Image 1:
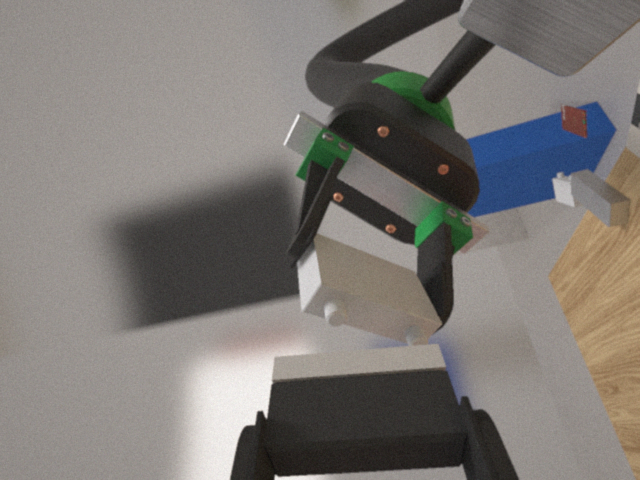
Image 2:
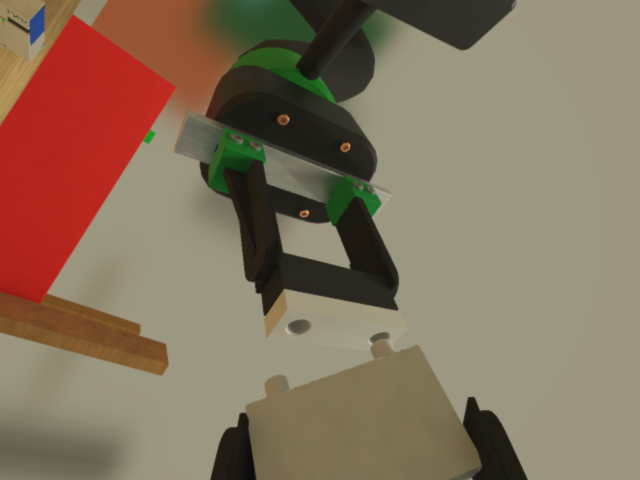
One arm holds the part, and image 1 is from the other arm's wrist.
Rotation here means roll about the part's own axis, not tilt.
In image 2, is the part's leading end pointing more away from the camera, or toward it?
Away
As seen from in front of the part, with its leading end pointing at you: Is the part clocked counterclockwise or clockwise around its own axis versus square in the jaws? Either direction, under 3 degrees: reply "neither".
neither
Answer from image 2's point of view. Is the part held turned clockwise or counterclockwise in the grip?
Clockwise
